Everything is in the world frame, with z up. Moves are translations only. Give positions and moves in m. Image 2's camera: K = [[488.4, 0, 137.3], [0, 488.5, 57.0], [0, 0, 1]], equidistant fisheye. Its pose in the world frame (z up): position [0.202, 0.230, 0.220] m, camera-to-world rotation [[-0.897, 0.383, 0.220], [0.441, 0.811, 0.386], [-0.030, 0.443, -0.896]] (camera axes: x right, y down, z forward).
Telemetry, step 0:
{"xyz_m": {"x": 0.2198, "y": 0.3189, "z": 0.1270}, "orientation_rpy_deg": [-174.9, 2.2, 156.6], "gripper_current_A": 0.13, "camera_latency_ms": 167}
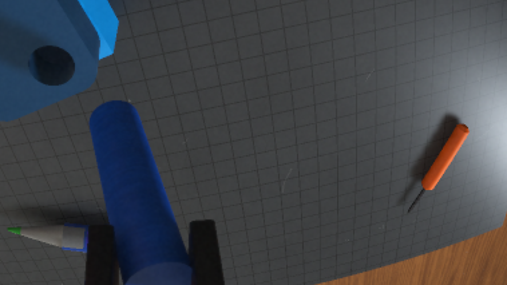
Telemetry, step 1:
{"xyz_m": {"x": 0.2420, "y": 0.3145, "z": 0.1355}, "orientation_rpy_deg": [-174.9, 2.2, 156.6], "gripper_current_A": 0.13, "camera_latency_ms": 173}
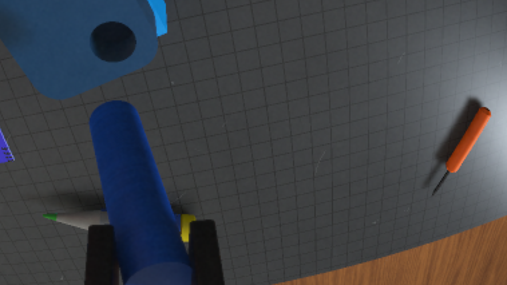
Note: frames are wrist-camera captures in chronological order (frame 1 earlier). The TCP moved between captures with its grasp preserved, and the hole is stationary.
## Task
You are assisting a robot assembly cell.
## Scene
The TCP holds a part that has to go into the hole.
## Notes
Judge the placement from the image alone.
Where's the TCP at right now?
{"x": 0.2420, "y": 0.3145, "z": 0.1355}
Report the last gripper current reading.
0.13 A
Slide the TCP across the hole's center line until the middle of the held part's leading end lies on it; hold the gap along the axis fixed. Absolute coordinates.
{"x": 0.2361, "y": 0.3006, "z": 0.1369}
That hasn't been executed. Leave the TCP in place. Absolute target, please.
{"x": 0.2420, "y": 0.3145, "z": 0.1355}
